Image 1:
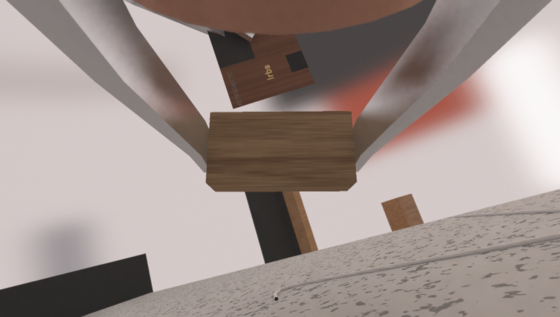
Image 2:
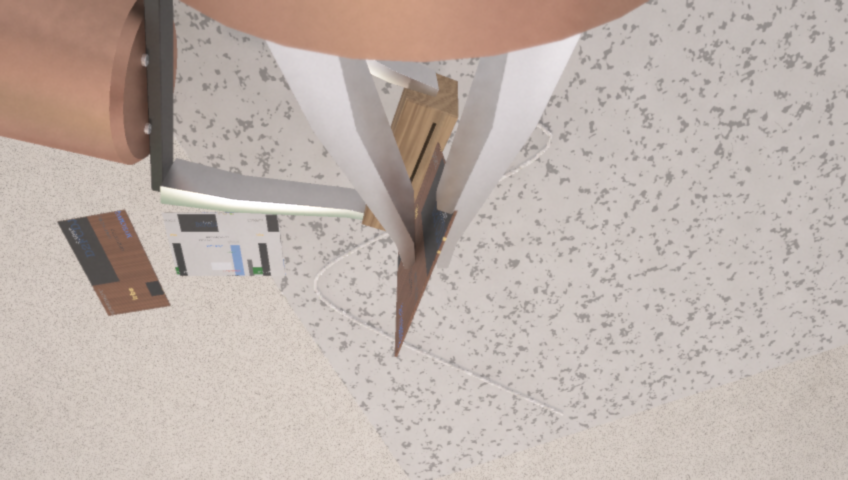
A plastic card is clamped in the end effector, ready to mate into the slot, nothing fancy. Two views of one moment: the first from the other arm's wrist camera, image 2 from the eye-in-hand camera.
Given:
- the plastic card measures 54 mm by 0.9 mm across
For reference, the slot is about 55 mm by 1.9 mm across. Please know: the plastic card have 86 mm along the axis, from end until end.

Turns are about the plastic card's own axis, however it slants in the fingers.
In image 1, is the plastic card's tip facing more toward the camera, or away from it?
toward
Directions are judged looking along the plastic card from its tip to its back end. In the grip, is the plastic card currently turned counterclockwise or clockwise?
counterclockwise
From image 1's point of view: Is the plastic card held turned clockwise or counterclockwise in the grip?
counterclockwise
